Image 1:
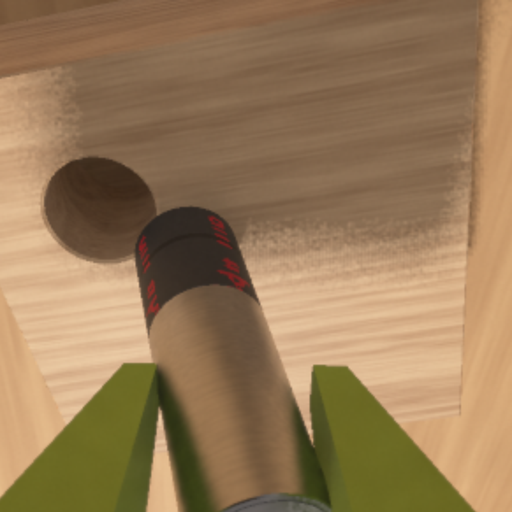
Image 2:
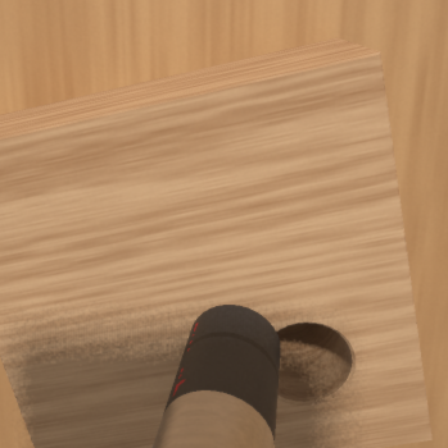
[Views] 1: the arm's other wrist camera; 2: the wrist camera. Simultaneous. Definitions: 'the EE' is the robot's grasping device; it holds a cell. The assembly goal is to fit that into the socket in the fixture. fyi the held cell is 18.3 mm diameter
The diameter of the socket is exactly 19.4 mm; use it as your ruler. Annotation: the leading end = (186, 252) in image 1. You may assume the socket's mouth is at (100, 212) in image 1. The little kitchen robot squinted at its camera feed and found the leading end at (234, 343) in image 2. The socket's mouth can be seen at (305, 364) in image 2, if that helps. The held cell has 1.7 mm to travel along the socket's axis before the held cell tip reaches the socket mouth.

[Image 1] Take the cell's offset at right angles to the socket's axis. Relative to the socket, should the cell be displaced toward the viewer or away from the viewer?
Toward the viewer

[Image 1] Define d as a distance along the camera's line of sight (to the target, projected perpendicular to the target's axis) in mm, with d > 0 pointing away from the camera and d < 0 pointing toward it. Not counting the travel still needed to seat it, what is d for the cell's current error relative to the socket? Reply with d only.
3

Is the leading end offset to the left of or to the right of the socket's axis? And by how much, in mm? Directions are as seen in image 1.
16 mm right

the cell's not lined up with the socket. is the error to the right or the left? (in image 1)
to the right
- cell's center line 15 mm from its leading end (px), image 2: (224, 396)
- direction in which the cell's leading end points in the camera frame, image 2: [0.23, -0.27, 0.93]
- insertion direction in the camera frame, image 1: [0.01, -0.69, 0.72]
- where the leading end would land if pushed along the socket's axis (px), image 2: (234, 337)
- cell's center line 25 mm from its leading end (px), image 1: (209, 338)
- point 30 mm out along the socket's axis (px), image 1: (71, 315)
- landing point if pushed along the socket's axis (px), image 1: (186, 247)

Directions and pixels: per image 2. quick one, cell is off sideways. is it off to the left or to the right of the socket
to the left

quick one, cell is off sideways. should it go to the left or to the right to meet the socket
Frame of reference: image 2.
to the right
